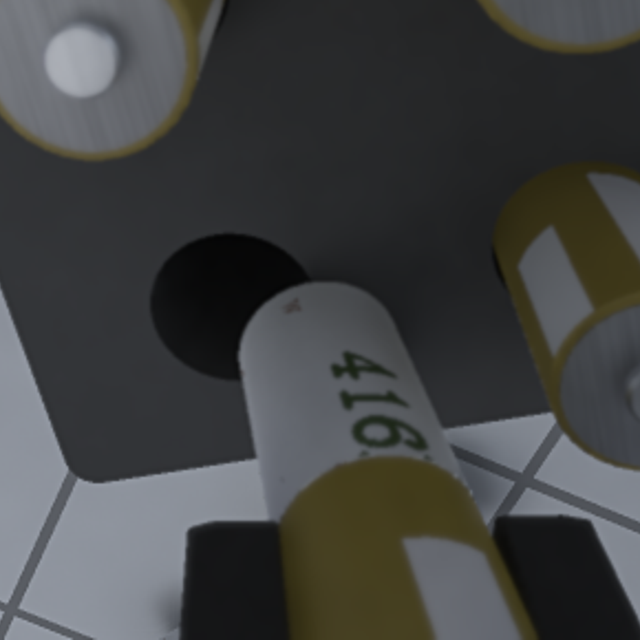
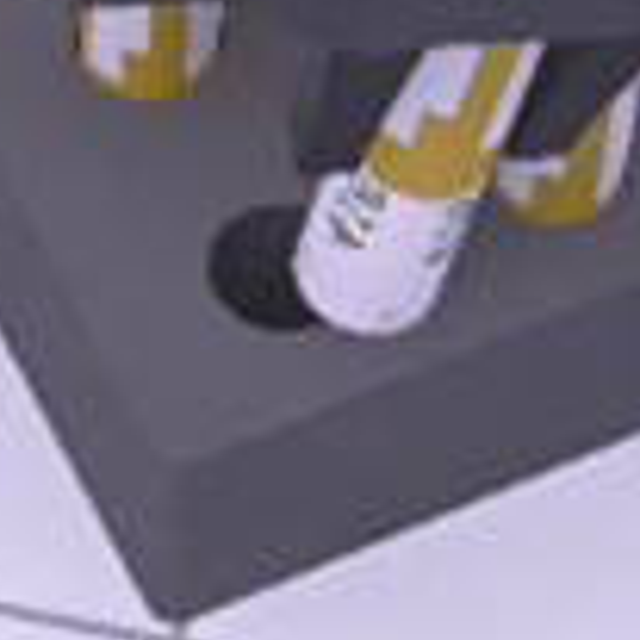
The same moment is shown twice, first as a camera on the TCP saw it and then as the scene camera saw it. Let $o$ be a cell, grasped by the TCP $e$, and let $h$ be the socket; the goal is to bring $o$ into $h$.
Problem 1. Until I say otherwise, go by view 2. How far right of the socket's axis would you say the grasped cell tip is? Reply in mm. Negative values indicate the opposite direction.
+8.3
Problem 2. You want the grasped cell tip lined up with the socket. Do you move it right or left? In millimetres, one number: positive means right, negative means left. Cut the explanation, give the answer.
-8.3
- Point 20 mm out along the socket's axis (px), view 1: (213, 452)
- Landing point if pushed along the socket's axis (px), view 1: (318, 342)
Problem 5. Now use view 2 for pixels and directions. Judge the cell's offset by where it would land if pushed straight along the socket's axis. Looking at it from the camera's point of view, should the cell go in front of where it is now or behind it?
behind
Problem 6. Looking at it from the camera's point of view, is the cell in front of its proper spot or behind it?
front
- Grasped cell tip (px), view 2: (365, 275)
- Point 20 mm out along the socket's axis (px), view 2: (291, 155)
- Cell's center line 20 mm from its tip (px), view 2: (412, 160)
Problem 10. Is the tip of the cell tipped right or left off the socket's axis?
Left
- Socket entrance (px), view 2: (282, 267)
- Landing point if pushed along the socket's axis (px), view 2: (364, 281)
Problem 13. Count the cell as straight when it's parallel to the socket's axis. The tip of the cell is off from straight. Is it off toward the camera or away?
toward
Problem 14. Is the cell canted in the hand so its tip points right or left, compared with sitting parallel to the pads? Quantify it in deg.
2.8° left
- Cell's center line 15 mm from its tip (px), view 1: (352, 460)
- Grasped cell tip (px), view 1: (318, 349)
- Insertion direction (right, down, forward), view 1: [0.11, -0.34, 0.94]
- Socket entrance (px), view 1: (233, 309)
